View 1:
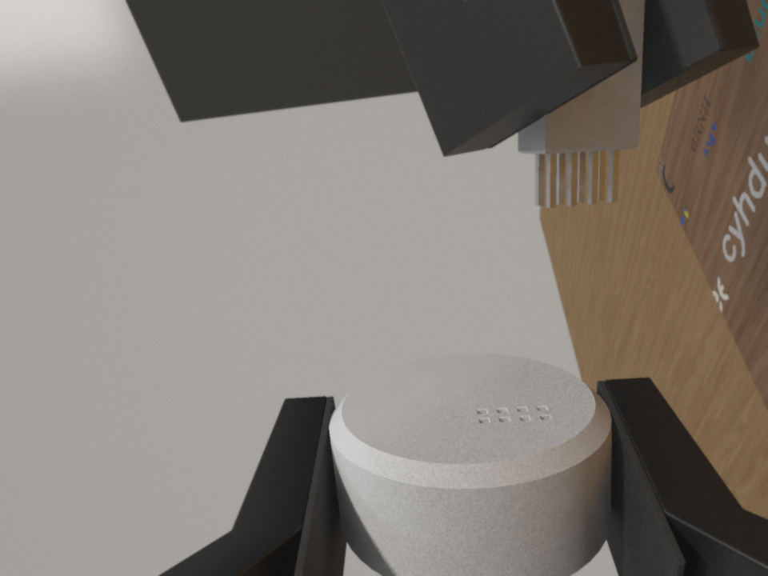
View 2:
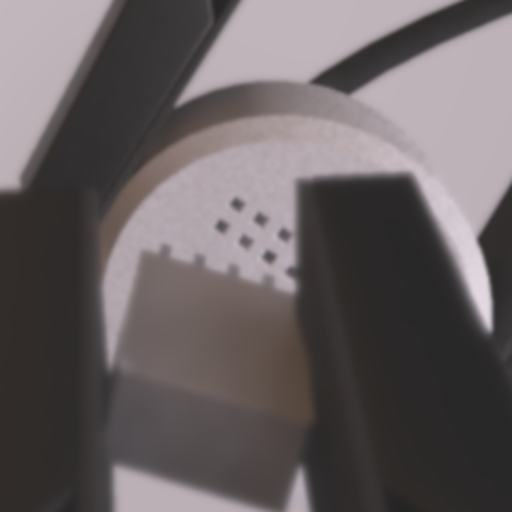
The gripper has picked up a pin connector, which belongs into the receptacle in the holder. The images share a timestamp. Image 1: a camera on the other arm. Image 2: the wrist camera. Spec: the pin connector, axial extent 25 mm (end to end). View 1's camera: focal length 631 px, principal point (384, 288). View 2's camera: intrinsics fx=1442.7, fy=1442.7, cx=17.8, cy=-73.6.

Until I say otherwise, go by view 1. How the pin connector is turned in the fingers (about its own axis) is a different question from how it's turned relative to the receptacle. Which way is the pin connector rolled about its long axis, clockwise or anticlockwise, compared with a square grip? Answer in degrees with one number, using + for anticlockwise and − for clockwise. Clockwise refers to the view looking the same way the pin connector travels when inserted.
-18
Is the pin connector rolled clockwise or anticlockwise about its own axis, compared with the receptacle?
anticlockwise
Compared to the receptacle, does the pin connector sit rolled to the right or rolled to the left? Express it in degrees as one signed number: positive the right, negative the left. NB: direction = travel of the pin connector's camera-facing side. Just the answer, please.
18
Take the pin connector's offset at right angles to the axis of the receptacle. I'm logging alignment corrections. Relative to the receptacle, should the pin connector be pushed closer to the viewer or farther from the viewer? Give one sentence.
It should be pushed farther from the viewer.
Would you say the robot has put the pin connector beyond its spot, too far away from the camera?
No
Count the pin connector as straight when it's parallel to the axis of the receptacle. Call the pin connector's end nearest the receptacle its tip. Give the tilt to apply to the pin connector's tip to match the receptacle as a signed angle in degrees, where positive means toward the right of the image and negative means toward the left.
+2°
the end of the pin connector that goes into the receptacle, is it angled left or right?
left
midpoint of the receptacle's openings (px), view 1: (513, 414)
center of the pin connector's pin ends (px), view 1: (576, 203)
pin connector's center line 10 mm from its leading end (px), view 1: (577, 111)
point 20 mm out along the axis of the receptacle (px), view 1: (507, 260)
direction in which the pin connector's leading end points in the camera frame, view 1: [0.05, 0.97, 0.23]
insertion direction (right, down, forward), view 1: [0.09, 0.96, 0.25]
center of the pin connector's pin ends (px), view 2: (211, 280)
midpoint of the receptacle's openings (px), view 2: (263, 239)
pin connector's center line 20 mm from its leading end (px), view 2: (203, 403)
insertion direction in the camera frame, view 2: [0.11, -0.12, 0.99]
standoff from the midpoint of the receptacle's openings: 26.4 mm
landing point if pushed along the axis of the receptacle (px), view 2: (205, 174)
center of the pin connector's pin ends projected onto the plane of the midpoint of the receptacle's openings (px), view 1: (578, 418)
